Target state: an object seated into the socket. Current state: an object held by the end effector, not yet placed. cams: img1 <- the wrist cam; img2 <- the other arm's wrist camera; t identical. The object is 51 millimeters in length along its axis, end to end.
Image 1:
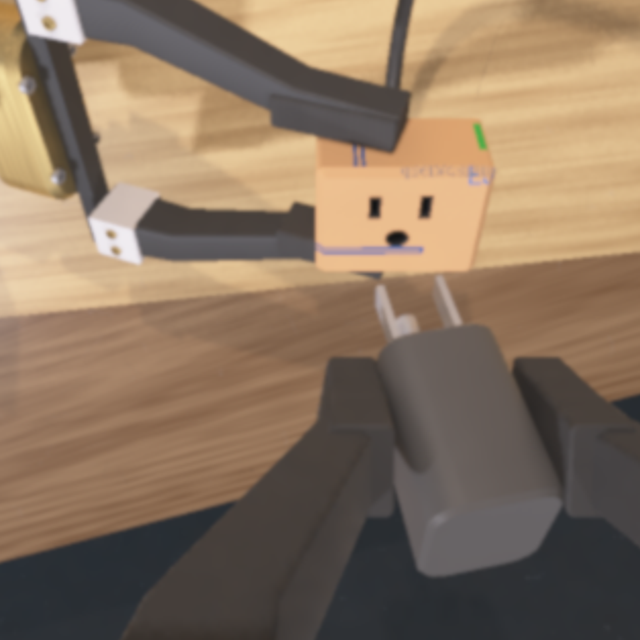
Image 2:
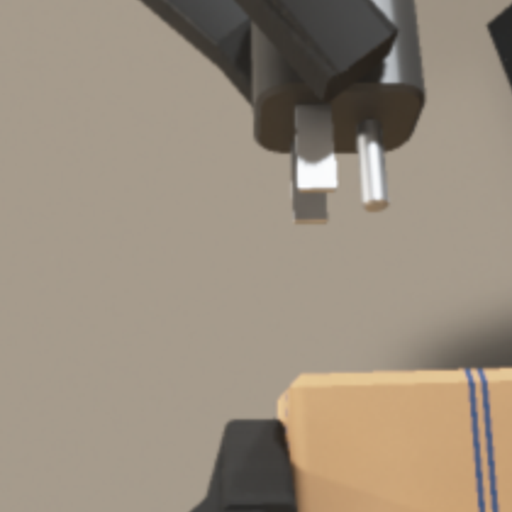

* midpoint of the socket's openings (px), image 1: (398, 222)
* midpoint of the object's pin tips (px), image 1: (406, 303)
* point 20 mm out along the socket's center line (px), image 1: (406, 282)
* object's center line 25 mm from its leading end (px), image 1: (441, 404)
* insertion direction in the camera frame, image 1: [0.01, -0.70, 0.71]
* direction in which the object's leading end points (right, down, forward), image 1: [-0.18, -0.70, 0.69]
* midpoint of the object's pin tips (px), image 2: (342, 207)
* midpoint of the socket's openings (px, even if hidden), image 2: (381, 380)
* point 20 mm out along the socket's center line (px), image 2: (374, 266)
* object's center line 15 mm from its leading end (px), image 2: (337, 134)
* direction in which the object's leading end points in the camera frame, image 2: [0.02, 0.93, -0.37]
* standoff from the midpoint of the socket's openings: 30.6 mm
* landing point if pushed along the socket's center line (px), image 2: (351, 380)
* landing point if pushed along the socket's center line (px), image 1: (394, 207)
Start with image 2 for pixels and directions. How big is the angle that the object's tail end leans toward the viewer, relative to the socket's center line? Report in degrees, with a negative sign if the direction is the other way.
-11
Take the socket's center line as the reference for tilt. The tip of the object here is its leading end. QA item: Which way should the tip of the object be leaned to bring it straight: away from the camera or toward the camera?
The tip should be leaned 11° away from the camera.
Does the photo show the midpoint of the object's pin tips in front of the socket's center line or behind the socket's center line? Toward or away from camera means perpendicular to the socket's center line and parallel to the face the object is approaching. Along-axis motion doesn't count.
in front
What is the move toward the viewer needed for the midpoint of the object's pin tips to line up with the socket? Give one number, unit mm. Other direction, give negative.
-2.2
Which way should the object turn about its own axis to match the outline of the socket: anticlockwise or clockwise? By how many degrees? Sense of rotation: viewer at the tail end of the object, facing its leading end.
1 degree clockwise
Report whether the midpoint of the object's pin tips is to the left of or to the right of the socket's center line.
left
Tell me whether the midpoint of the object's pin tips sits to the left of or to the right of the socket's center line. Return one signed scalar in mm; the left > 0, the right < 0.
5.0
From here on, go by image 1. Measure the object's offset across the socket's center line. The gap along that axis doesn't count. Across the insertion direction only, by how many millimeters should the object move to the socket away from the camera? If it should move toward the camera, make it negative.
+5.4 mm
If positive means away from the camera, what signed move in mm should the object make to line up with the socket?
+5.4 mm
